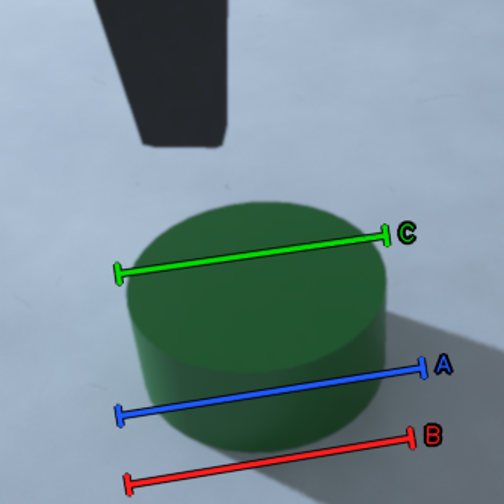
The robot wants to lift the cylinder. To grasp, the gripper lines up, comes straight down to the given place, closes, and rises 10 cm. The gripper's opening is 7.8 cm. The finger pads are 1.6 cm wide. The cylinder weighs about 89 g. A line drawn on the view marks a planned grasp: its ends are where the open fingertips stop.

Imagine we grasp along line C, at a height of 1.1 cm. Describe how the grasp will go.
A finger catches its edge, and pushes it aside.
